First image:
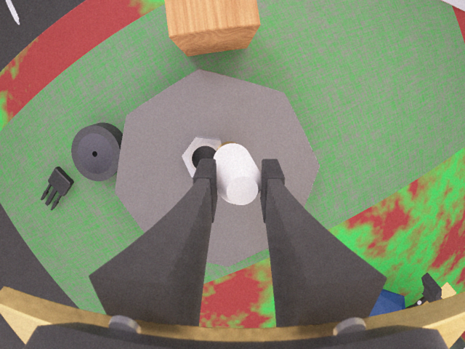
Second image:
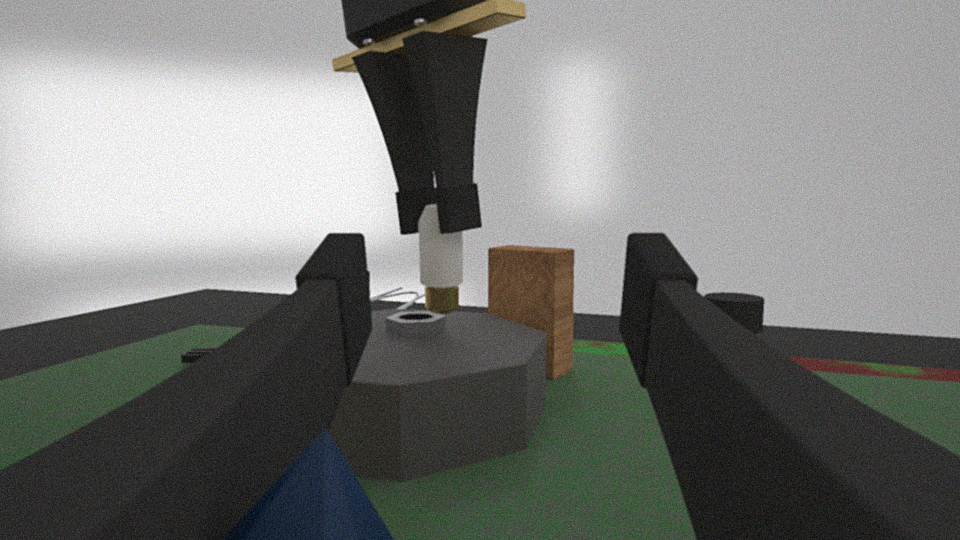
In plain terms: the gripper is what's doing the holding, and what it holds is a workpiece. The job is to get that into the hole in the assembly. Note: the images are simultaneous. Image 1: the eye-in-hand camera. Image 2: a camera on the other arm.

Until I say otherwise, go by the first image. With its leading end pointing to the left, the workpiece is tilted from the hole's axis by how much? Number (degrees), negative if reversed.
4.8
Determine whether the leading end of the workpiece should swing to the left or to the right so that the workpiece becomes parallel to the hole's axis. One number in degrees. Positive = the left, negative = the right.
-4.8
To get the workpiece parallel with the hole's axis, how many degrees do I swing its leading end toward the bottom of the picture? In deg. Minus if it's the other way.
4.9
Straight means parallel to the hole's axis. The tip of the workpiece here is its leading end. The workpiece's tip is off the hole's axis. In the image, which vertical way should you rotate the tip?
Down
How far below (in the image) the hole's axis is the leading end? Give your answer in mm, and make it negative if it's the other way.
-4
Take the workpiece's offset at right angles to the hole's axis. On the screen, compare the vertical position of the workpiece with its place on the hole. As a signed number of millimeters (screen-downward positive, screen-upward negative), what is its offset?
-4 mm
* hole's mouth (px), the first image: (205,159)
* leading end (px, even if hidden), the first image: (229,153)
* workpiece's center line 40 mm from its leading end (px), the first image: (239,181)
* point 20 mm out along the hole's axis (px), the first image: (203,168)
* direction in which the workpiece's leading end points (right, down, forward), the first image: [-0.12, -0.38, 0.92]
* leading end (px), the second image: (442,310)
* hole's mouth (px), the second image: (415,316)
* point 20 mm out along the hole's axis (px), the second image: (414,275)
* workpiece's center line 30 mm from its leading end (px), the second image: (441,247)
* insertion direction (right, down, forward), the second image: [0.00, 0.99, 0.13]
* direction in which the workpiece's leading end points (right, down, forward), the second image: [0.00, 0.97, 0.25]
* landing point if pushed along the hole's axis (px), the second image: (442,319)
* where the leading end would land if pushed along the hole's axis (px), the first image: (228,151)
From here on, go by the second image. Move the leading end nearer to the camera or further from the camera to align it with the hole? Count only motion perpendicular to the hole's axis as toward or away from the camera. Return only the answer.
further
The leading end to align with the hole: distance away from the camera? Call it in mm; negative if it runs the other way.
8
